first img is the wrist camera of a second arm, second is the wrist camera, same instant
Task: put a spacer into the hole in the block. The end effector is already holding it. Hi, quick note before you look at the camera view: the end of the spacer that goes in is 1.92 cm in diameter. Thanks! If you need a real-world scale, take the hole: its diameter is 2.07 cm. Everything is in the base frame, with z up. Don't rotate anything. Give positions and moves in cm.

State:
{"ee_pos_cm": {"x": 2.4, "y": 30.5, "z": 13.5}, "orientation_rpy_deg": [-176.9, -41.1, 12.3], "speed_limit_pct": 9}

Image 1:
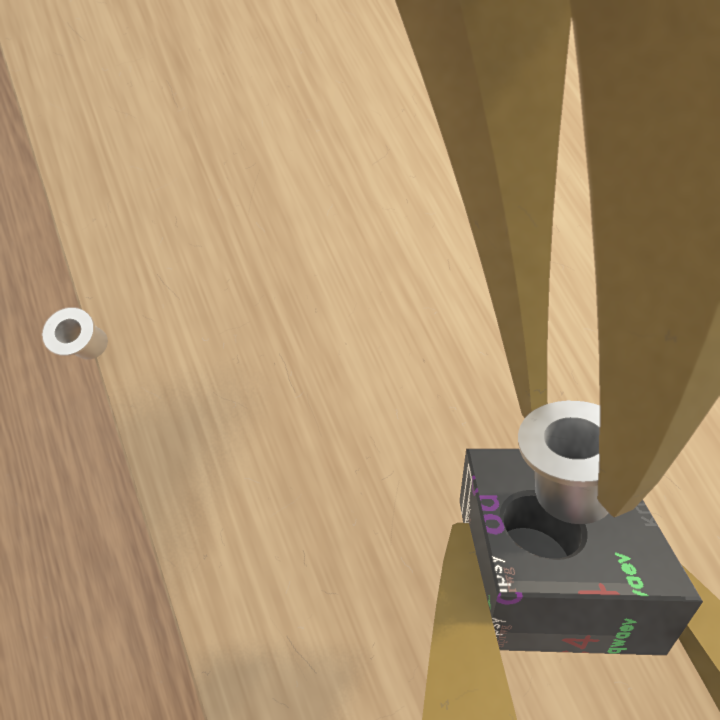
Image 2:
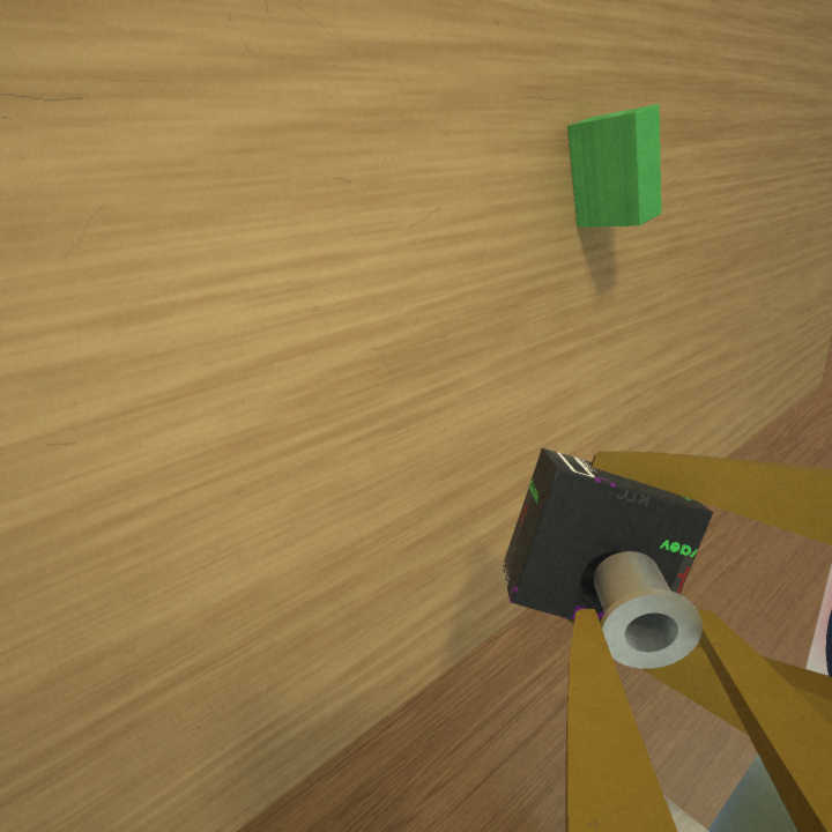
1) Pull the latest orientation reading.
[-176.9, -41.1, 12.3]

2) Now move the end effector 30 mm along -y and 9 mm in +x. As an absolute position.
{"x": 3.3, "y": 27.5, "z": 13.5}
